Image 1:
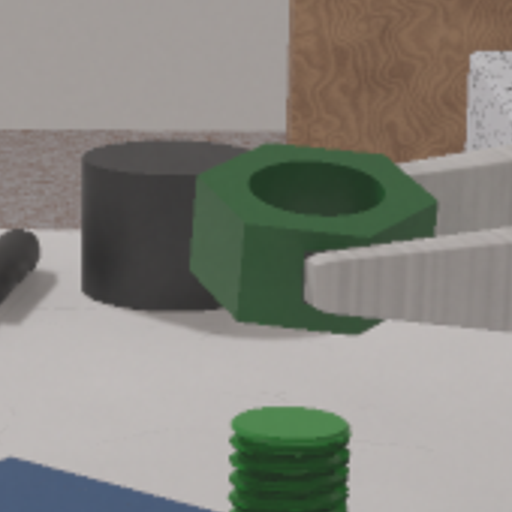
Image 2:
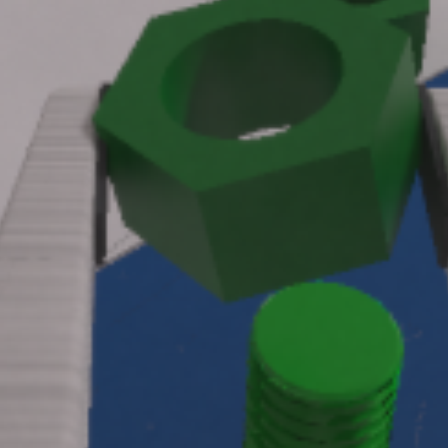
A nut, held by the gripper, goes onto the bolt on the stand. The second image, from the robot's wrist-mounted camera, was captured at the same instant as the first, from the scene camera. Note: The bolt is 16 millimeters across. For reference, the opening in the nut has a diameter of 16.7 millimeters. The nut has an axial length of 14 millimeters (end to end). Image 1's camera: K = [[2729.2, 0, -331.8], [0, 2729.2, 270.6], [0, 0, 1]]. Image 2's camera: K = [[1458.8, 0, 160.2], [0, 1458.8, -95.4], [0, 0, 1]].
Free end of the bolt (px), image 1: (290, 421)
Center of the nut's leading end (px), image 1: (306, 285)
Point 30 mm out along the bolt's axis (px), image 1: (296, 197)
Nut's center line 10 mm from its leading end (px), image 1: (313, 214)
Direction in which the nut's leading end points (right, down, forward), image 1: [0.01, 0.90, 0.44]
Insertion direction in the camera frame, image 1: [0.03, 0.97, 0.24]
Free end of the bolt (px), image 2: (326, 335)
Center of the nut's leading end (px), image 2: (275, 187)
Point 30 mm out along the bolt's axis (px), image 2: (349, 106)
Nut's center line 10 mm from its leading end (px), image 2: (257, 106)
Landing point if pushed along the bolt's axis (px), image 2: (265, 332)
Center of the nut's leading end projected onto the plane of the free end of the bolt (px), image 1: (302, 435)
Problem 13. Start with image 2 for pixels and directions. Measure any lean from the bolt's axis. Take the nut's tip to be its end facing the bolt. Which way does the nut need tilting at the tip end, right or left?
Left
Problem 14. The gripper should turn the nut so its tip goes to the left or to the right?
So the tip goes to the left.
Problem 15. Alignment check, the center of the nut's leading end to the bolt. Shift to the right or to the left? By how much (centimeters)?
Right, 0.61 cm
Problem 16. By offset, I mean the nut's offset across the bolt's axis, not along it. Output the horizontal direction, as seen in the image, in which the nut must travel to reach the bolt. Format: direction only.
right
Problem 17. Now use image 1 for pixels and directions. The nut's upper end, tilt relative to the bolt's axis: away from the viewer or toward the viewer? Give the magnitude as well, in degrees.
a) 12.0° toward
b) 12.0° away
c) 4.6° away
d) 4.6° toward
a
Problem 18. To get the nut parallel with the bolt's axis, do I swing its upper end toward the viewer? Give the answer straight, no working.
No
